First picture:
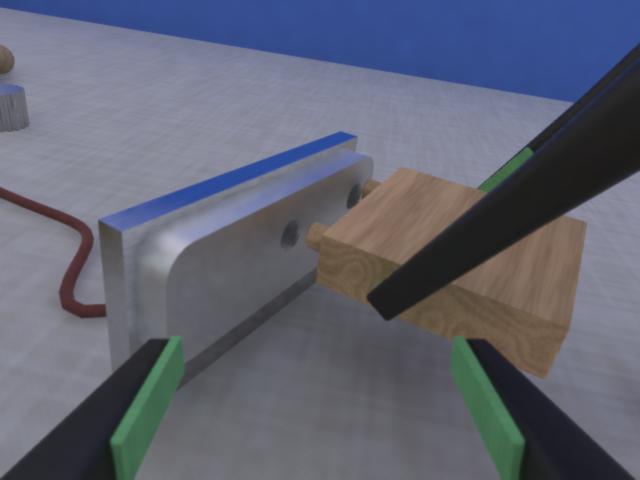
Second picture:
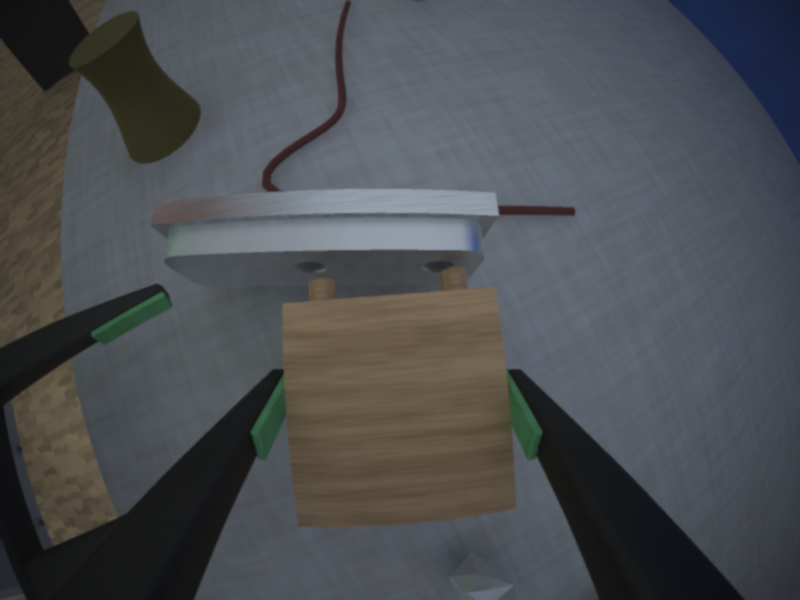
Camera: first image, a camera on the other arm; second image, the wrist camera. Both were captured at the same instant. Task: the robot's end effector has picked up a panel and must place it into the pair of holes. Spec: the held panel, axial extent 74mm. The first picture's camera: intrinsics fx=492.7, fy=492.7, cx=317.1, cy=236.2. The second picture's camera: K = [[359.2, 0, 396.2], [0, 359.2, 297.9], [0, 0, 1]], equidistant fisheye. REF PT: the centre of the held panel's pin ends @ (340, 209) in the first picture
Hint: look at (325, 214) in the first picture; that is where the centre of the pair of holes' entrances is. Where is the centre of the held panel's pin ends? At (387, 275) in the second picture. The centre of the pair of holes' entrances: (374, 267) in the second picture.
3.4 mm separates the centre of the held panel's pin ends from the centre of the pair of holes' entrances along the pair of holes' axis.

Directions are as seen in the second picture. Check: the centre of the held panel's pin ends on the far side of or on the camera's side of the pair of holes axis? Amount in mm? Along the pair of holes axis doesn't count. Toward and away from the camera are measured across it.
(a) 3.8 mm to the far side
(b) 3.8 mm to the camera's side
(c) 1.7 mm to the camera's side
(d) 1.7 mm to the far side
c
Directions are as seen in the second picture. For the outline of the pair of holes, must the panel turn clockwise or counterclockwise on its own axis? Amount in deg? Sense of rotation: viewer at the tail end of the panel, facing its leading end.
Clockwise, 3.3°
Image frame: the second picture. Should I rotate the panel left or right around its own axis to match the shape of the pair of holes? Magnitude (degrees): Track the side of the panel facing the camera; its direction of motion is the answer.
Right, 3.3°
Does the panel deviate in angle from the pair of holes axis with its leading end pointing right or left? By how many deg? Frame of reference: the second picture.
Left, 3.4°
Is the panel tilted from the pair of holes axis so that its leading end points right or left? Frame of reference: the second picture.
Left
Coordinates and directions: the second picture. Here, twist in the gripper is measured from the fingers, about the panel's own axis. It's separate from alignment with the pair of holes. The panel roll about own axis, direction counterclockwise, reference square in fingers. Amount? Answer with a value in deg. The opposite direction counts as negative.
0.0
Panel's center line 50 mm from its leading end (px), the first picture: (486, 261)
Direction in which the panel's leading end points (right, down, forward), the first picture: [-0.87, -0.33, 0.37]
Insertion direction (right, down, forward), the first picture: [-0.84, -0.35, 0.41]
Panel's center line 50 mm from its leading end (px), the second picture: (400, 439)
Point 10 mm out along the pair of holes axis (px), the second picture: (374, 297)
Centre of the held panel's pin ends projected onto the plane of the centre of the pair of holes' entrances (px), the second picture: (387, 265)
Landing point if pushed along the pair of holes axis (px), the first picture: (332, 206)
